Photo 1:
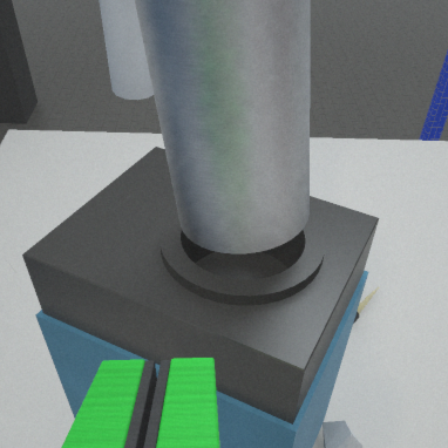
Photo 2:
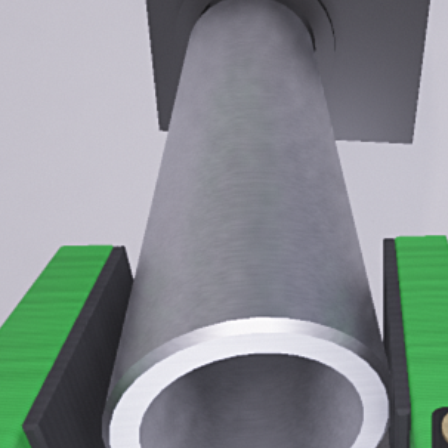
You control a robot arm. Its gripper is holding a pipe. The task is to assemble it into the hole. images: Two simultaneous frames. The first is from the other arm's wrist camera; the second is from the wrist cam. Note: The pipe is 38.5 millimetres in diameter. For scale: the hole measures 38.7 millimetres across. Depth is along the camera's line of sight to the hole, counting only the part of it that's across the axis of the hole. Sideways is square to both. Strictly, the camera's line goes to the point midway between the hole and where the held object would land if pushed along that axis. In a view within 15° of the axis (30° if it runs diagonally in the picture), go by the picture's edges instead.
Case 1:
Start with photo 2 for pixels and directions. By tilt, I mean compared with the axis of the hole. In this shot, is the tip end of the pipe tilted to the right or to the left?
It's tilted to the left.
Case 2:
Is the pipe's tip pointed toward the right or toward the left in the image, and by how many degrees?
Toward the left, 7°
